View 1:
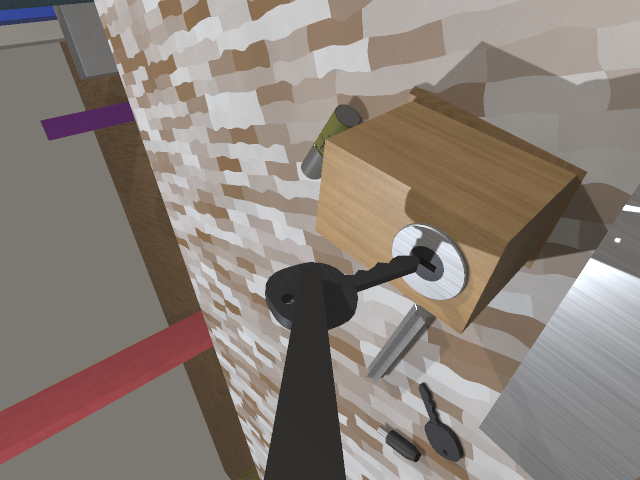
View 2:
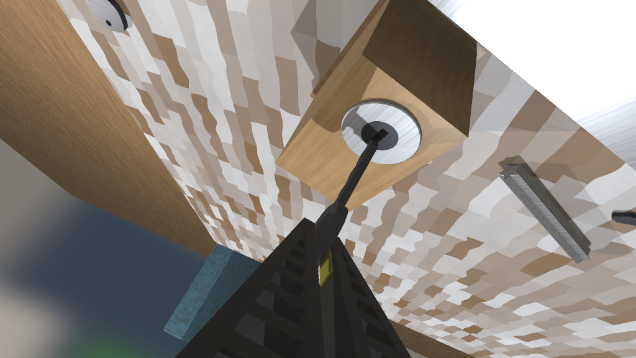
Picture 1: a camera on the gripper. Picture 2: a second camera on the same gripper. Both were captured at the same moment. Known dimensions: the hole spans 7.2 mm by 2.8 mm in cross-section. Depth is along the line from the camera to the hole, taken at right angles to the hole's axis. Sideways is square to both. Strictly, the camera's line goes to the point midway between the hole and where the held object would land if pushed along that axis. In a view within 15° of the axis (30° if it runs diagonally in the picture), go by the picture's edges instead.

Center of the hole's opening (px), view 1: (426, 263)
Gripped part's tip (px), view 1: (417, 260)
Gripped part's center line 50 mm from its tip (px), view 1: (277, 306)
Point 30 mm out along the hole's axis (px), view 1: (367, 313)
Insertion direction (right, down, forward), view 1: [0.69, -0.44, 0.57]
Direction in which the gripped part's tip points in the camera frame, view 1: [0.87, -0.24, 0.44]
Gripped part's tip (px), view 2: (374, 142)
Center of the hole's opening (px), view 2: (379, 136)
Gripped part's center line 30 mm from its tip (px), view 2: (333, 214)
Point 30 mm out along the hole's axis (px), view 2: (355, 204)
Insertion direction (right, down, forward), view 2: [0.34, -0.73, 0.59]
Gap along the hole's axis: 1 mm
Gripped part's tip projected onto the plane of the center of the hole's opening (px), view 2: (374, 141)
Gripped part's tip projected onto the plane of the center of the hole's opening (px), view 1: (418, 259)
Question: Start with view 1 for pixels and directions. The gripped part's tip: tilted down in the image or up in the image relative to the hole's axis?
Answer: Down
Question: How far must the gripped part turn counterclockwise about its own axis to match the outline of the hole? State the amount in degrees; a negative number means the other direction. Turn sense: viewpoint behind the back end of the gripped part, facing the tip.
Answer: -6
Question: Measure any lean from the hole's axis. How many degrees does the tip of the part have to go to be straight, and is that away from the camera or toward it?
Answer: 4°, away from the camera
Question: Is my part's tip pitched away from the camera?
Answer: No.
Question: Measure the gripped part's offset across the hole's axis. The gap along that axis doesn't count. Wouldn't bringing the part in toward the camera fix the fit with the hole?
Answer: Yes
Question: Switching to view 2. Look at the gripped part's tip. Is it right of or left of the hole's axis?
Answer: Left
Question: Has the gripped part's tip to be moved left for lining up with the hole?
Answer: No
